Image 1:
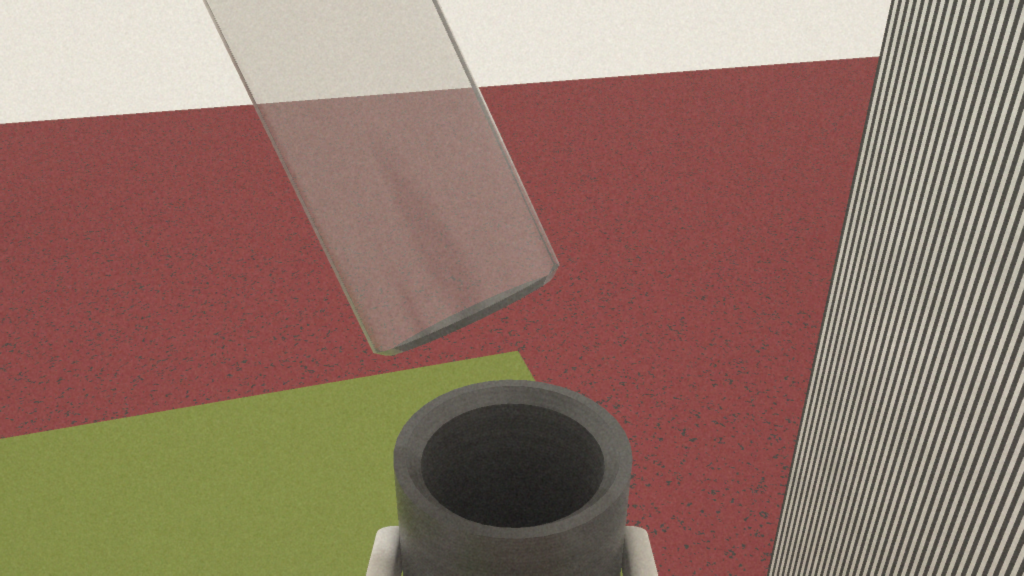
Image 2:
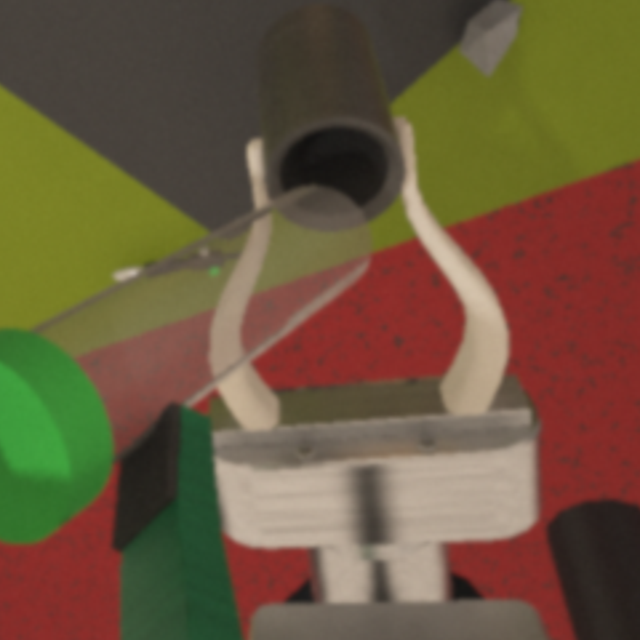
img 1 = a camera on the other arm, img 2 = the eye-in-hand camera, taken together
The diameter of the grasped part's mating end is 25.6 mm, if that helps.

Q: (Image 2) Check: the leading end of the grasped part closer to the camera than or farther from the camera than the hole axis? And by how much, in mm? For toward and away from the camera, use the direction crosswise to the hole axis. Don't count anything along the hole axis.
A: Farther, 1.3 mm
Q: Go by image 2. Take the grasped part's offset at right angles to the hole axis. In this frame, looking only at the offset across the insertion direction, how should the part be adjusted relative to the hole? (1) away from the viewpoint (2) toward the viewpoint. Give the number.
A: 2
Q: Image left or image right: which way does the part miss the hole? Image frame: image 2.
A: Image left
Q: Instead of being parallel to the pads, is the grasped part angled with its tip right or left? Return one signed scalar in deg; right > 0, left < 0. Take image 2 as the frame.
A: 34
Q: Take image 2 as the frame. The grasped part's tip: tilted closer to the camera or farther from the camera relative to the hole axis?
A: Farther
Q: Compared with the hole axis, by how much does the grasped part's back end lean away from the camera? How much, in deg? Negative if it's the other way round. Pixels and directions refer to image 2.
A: -24
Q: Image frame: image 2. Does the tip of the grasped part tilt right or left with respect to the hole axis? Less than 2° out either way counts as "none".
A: Right
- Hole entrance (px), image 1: x=512, y=448
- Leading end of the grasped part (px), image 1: x=470, y=314
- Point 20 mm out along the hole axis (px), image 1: x=513, y=326
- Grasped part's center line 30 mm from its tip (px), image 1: x=365, y=93
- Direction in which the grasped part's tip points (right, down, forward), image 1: [0.42, 0.90, 0.08]
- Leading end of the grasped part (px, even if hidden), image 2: x=318, y=238
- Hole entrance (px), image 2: x=334, y=176
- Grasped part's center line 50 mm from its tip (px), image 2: x=214, y=305
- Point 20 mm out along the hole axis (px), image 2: x=342, y=223
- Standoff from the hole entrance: 22.7 mm
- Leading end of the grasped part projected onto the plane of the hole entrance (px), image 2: x=311, y=185
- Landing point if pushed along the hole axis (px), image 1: x=473, y=454
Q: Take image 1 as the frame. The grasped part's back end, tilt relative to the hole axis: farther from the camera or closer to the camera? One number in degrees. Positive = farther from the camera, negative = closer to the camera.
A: 24
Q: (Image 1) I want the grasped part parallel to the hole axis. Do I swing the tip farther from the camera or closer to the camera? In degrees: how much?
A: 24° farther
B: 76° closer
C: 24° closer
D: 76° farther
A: A
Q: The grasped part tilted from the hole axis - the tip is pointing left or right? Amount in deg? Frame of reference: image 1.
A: Right, 25°
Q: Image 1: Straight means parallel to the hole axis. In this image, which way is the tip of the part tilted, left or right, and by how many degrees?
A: Right, 25 degrees
